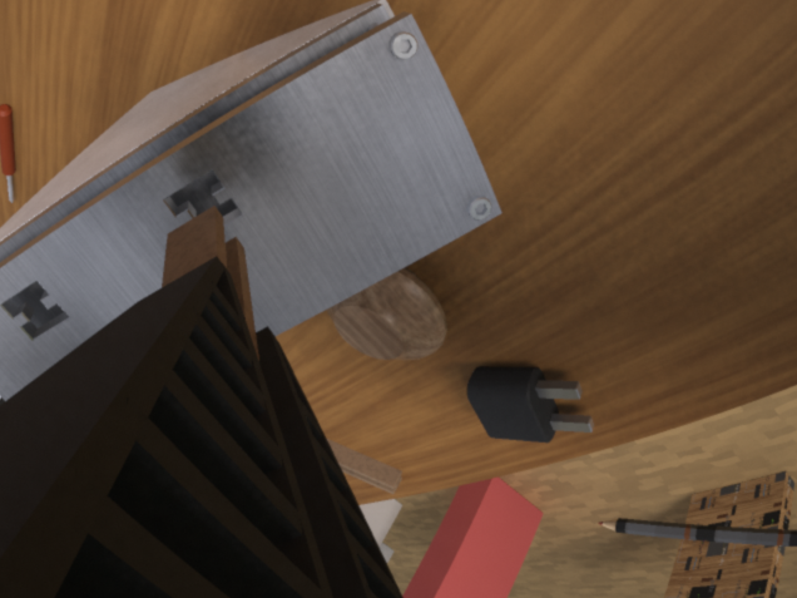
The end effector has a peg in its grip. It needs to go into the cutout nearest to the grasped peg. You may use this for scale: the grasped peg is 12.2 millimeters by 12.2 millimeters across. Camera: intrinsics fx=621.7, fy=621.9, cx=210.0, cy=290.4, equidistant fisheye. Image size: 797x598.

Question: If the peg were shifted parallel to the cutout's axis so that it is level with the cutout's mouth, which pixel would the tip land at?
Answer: [206, 206]

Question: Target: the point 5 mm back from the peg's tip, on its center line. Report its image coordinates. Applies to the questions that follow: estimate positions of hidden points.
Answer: [206, 250]

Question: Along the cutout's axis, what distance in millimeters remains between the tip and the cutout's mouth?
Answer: 19.3 mm

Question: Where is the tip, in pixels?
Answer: [206, 240]

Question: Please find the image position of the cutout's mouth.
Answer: [203, 207]

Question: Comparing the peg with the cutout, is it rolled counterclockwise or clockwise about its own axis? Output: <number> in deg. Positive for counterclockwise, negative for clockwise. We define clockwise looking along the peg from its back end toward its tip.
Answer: 0

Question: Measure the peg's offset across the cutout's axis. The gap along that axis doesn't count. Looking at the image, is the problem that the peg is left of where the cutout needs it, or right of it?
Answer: It's right of it.

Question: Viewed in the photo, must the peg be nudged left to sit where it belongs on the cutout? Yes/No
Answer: Yes

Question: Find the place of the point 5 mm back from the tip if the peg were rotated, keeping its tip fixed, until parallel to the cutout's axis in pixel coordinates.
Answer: [206, 250]
